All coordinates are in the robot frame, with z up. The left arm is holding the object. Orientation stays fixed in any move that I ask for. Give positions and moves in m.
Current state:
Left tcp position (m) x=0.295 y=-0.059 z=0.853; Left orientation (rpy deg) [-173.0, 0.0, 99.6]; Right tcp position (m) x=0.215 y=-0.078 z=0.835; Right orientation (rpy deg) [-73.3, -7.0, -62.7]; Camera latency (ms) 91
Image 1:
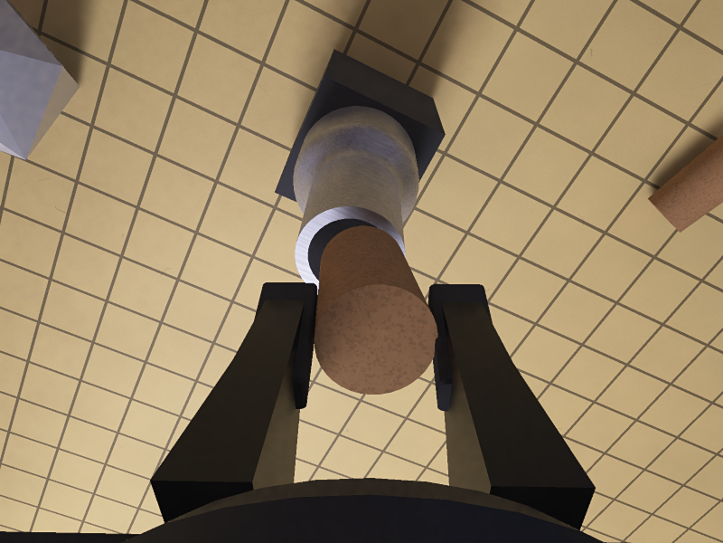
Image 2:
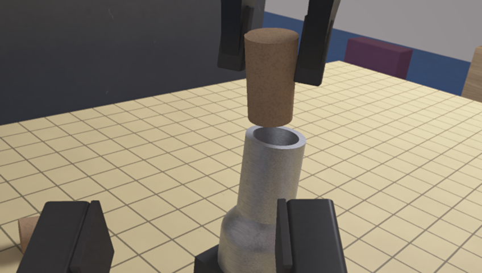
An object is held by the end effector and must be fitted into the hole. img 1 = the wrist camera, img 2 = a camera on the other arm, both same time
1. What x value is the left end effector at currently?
0.295 m

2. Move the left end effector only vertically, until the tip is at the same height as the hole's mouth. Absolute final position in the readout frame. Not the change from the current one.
x=0.295 y=-0.059 z=0.845

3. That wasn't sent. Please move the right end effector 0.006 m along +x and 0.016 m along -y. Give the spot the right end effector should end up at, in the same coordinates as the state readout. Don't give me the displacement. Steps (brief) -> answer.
Now at x=0.215 y=-0.078 z=0.835
Move by x=0.006 y=-0.016 z=0.000
x: 0.215 + 0.006 = 0.221
y: -0.078 - 0.016 = -0.094
z: 0.835 + 0.000 = 0.835
So: x=0.221 y=-0.094 z=0.835
